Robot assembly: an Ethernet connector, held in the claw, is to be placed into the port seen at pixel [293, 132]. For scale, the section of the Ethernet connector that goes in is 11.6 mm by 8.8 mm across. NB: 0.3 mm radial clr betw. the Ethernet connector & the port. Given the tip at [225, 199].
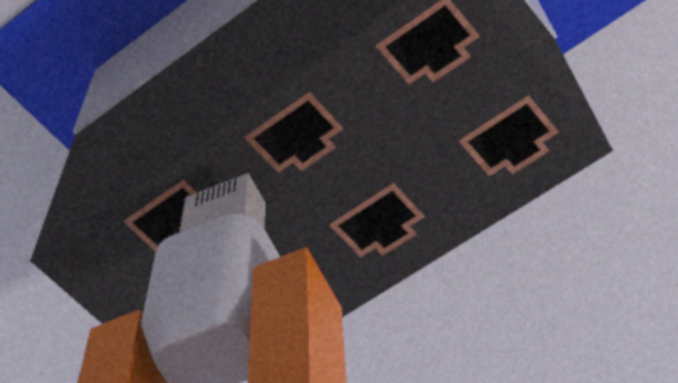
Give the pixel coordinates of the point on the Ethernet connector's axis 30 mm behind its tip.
[210, 329]
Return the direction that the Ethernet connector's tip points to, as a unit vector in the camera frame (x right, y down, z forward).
[0.01, -0.40, 0.92]
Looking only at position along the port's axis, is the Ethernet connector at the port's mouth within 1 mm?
no
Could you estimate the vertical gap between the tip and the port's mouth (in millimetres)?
6.6 mm
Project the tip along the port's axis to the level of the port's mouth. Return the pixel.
[228, 175]
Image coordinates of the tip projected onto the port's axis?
[293, 155]
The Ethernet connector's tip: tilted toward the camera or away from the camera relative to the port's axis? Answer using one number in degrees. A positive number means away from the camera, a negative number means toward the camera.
0
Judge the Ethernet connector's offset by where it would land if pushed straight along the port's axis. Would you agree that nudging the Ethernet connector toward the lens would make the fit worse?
No
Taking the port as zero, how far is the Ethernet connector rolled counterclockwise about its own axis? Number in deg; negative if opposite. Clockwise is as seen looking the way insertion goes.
-14
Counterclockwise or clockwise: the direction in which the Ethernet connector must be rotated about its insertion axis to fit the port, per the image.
counterclockwise
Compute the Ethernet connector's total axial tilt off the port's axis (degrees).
1 degree
